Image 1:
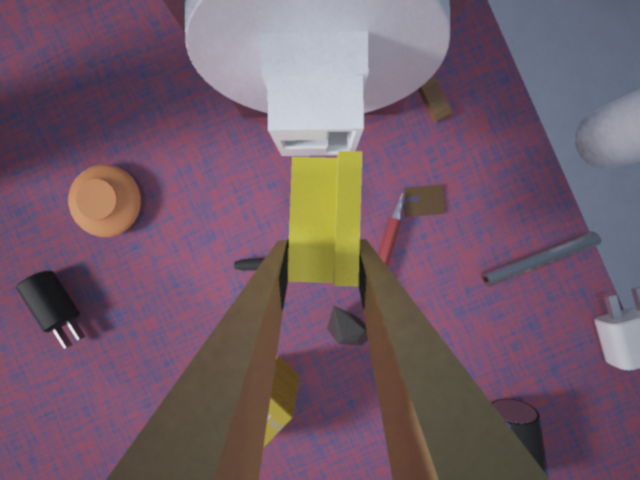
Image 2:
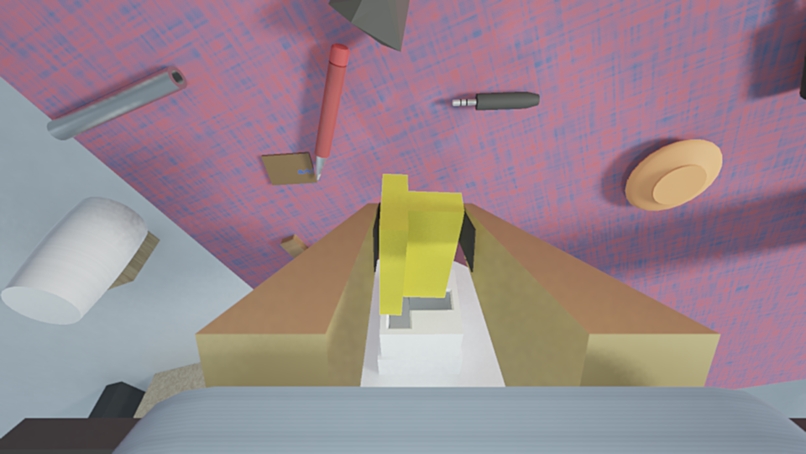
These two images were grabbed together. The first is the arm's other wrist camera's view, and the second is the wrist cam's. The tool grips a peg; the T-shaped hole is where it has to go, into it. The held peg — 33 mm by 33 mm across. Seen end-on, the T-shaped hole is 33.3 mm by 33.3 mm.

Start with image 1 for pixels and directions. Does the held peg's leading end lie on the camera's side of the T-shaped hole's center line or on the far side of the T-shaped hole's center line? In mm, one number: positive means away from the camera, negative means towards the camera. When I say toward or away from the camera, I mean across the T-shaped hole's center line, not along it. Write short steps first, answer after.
Image 1: tip at (325, 161), T-shaped hole at (316, 144)
Image 2: tip at (412, 287), T-shaped hole at (420, 299)
Let g be the gap along the axis, d the offset away from image 1's camera, and s the offset to the right in image 1
s ≈ 4.2 mm
In image 1 it looks 8.3 mm out along the axis: 0.95 g + 0.3 d = 8.3
In image 2 it looks 6.0 mm out along the axis: 0.57 g + 0.82 d - 0.07 s = 6.0
Solving: g = 8.1 mm, d = 2.1 mm
=> 2.1
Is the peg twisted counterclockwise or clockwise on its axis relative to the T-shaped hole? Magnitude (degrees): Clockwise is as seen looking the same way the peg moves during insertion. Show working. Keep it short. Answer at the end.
Across its tip, its midline runs from (293, 160) to (357, 162)
Matched to the T-shaped hole, that would run from (293, 160) to (357, 162)
So it's rolled about 0°
=> 0°
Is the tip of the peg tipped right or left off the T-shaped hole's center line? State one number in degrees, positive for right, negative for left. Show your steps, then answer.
Tip at (325, 161)
50 mm back along its center line: (322, 259)
If it were straight, that would be at (326, 259)
The difference has a component of 4.6 px left
At about 1.97 px/mm, that's 4.6 / 1.97 = 2.3 mm
Its back end leans asin(2.3 / 50) = 3° that way, so its tip points right
=> 3
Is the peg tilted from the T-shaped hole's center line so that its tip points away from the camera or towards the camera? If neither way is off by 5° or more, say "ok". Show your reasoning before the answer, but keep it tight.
If it were straight, the peg would be seen about 76° from end-on
It's seen about 73° from end-on
Its back end leans 76 - 73 = 3° towards the camera, so its tip points away from the camera
=> ok
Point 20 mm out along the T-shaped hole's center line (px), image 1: (317, 184)
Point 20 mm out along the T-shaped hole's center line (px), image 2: (421, 275)
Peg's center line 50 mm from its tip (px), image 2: (420, 220)
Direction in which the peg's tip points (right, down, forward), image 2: [-0.05, 0.69, 0.72]
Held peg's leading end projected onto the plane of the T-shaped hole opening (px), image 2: (412, 296)
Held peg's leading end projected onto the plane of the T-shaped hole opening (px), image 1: (325, 145)
